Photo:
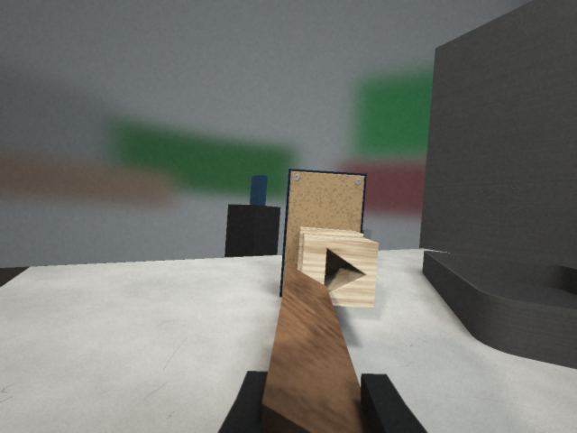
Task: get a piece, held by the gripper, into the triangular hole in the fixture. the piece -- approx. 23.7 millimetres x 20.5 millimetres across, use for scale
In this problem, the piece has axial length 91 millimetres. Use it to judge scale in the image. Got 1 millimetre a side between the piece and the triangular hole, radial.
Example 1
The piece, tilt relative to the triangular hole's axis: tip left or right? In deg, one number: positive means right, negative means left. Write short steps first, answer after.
Tip at (301, 286)
50 mm back along its center line: (302, 336)
If it were straight, that would be at (303, 331)
The difference has a component of 2.6 px left
At about 2.99 px/mm, that's 2.6 / 2.99 = 0.9 mm
Its rear end leans asin(0.9 / 50) = 1° that way, so its tip points right
Answer: 1
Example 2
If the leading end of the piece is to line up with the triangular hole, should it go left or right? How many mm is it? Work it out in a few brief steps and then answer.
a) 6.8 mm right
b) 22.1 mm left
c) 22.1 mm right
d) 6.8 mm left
Tip at (301, 286), triangular hole at (338, 273)
Gap along the axis ≈ 7.8 mm
Pushed straight in, it lands at (301, 282)
Its miss has a component of 38.7 px left
Scale that way ≈ 1.75 px/mm
Offset = 38.7 / 1.75 = 22.1 mm
Answer: c
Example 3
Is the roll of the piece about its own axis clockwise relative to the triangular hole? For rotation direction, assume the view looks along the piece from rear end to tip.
No
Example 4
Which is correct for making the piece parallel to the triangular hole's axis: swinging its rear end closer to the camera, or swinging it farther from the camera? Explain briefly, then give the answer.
Tip at (301, 286)
50 mm back along its center line: (302, 336)
If it were straight, that would be at (303, 331)
The difference has a component of 4.3 px farther from the camera
At about 3.01 px/mm, that's 4.3 / 3.01 = 1.4 mm
Its rear end leans asin(1.4 / 50) = 2° that way, so its tip points closer to the camera
Answer: Closer
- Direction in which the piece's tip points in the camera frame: [0.05, -0.04, 1.00]
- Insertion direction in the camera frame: [0.04, -0.01, 1.00]
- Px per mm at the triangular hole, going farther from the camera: 1.8
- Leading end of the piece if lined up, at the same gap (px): (341, 276)
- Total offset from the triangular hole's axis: 22.1 mm
